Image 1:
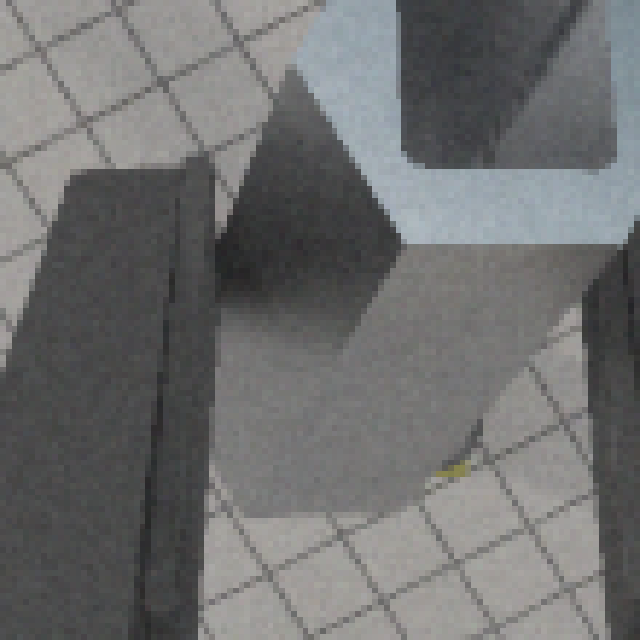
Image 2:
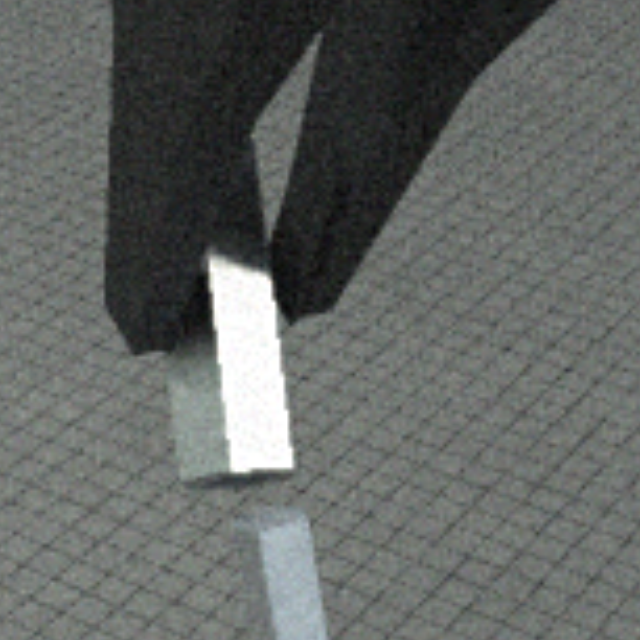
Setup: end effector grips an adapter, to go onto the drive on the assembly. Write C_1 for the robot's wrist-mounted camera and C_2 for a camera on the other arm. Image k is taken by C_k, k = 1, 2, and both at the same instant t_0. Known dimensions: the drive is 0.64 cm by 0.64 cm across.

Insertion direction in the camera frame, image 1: [-0.11, 0.19, 0.98]
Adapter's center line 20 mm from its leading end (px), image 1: (405, 235)
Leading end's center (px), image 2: (238, 481)
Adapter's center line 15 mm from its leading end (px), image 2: (222, 339)
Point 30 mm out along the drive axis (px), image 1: (375, 389)
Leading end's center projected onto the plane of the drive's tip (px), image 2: (244, 516)
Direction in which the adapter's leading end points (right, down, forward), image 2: [0.11, 0.99, -0.11]
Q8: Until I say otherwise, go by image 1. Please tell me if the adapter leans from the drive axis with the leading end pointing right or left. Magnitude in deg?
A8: 10 deg left
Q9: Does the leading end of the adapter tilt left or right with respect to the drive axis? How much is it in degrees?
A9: 10 deg left
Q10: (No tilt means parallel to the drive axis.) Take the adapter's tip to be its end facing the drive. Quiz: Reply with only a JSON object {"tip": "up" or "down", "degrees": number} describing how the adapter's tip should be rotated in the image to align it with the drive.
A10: {"tip": "up", "degrees": 16}
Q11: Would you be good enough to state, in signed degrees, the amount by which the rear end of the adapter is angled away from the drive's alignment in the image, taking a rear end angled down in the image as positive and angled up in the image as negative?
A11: -16°
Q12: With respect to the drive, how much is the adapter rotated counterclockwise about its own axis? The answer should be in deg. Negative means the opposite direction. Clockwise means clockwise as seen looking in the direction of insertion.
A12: 2
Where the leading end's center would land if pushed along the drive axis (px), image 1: (322, 380)
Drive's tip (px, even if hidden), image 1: (383, 381)
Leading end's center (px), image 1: (319, 381)
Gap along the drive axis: 3.7 mm
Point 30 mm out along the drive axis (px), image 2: (220, 223)
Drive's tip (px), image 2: (267, 510)
